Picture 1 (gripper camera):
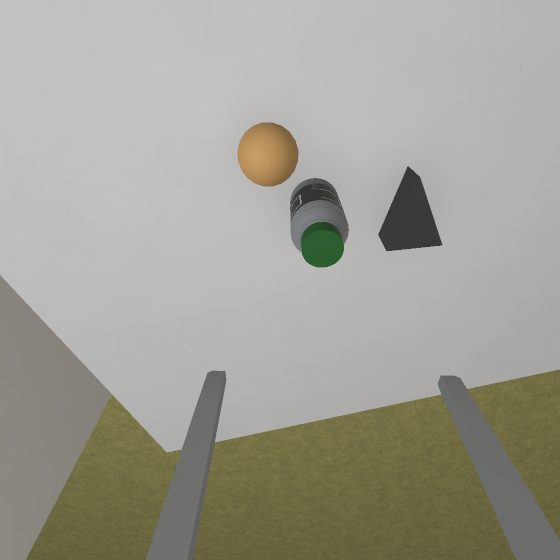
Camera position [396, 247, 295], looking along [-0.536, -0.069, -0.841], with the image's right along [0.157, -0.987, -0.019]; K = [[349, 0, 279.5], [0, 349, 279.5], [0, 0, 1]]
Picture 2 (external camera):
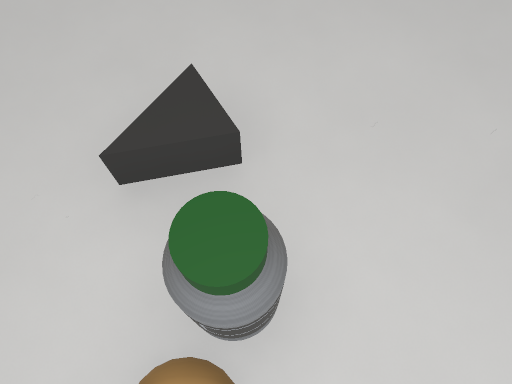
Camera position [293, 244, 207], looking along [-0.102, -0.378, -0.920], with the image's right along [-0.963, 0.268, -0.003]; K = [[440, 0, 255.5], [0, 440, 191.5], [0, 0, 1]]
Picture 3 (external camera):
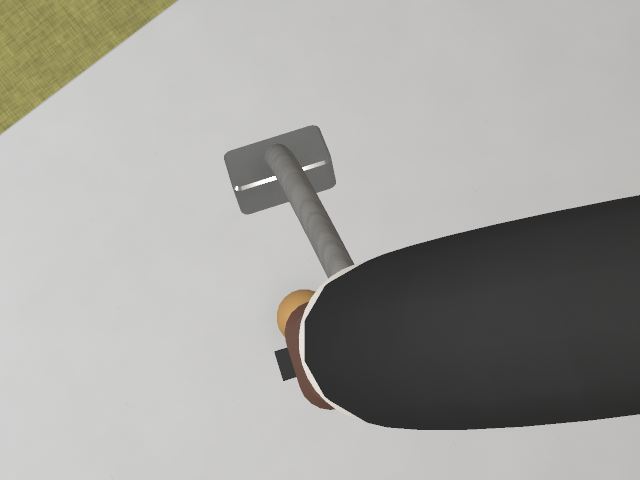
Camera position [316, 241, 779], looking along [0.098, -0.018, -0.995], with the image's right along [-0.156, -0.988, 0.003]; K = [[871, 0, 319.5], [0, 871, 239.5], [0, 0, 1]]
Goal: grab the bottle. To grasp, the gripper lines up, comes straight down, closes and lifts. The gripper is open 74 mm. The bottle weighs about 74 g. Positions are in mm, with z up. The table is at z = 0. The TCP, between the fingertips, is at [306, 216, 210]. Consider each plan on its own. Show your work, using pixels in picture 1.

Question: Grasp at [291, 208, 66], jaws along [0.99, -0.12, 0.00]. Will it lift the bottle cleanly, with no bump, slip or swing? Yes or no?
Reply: Open fingertips: [301, 279] and [335, 188]
Their height above the table: 66 mm
Way in: clear.
The fingers overlap it by 23 mm from their tips.
Width at the pads: 36 mm
Once gripped, the pads press on it about 30° from head-on.
Weight: about 74 g
Center of mass: [317, 219], 1 mm horizontally from the middle of where it's gripped
The pads can hold that.
Answer: Yes

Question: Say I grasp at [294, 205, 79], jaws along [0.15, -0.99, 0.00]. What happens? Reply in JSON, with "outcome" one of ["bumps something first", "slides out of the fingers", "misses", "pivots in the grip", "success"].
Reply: Open fingertips: [269, 240] and [377, 242]
Their height above the table: 79 mm
Way in: clear.
The fingers overlap it by 10 mm from their tips.
Width at the pads: 27 mm
Once gripped, the pads press on it head-on.
Weight: about 74 g
Center of mass: [317, 219], 2 mm horizontally from the middle of where it's gripped
The pads can hold that.
Answer: {"outcome": "success"}

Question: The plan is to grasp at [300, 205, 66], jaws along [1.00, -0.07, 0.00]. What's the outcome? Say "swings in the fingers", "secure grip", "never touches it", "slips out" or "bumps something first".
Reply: Open fingertips: [309, 270] and [340, 175]
Their height above the table: 66 mm
Way in: clear.
The fingers overlap it by 23 mm from their tips.
Width at the pads: 37 mm
Once gripped, the pads press on it about 30° from head-on.
Weight: about 74 g
Center of mass: [317, 219], 1 mm horizontally from the middle of where it's gripped
The pads can hold that.
Answer: secure grip
